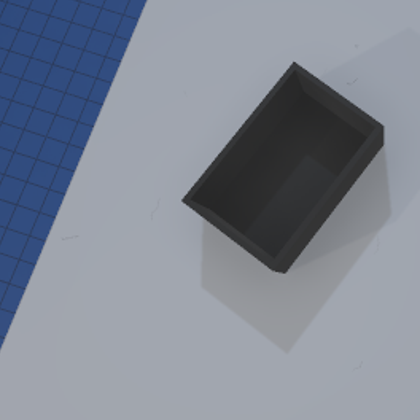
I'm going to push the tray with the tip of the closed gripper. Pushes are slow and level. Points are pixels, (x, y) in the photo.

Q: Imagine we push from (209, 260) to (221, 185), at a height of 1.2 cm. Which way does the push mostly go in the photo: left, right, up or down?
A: up

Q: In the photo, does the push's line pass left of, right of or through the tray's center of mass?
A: Left of it

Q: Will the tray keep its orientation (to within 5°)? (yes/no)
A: no
